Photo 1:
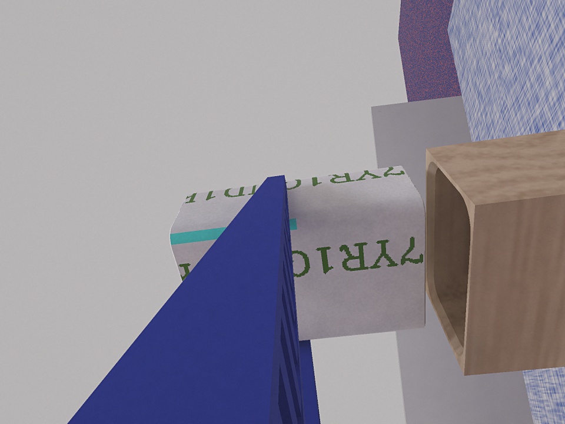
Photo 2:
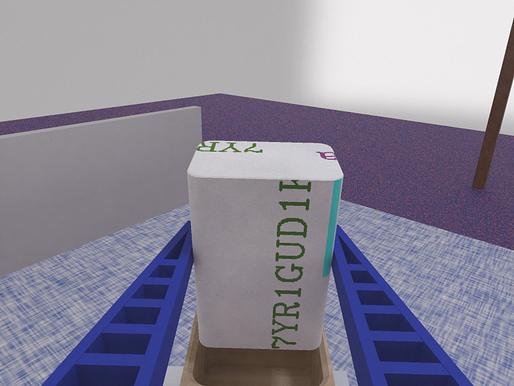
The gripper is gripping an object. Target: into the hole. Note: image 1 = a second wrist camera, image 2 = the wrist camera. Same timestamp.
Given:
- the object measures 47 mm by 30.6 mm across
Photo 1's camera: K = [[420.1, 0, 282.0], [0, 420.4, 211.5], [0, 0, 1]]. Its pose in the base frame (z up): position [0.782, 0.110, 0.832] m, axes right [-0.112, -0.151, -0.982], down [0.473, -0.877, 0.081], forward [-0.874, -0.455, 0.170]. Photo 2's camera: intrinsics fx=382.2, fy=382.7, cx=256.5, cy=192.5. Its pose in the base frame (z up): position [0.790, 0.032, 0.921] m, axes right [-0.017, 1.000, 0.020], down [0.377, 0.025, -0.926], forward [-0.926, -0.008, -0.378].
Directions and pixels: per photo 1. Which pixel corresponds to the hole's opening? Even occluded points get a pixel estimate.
[444, 257]
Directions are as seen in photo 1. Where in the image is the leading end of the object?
[412, 246]
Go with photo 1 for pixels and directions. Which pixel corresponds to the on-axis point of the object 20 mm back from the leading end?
[350, 253]
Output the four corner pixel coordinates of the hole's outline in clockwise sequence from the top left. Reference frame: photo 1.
[428, 162], [468, 211], [460, 358], [427, 288]
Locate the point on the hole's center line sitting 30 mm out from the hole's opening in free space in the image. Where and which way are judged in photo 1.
[345, 268]
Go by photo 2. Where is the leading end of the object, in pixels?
[260, 318]
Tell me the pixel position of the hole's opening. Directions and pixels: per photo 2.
[258, 346]
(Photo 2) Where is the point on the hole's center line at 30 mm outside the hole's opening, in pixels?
[260, 289]
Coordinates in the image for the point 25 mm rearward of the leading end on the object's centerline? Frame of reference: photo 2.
[261, 270]
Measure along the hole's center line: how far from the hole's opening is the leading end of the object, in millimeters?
7.6 mm
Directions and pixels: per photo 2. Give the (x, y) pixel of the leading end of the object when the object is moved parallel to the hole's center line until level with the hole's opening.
[259, 332]
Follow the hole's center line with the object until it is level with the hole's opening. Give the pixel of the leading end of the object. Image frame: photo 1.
[436, 243]
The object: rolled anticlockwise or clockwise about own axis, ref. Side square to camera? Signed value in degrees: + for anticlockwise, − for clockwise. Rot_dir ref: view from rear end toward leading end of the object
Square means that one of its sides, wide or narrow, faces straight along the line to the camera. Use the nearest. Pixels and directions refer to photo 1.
-34
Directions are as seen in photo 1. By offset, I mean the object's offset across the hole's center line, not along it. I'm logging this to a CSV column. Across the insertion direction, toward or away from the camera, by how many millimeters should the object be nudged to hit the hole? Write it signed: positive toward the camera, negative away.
5.9
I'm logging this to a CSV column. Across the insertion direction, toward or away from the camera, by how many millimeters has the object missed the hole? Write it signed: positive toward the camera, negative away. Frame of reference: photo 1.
-5.9
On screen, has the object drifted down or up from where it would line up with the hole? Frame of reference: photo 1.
Up
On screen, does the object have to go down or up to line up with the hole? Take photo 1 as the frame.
Down
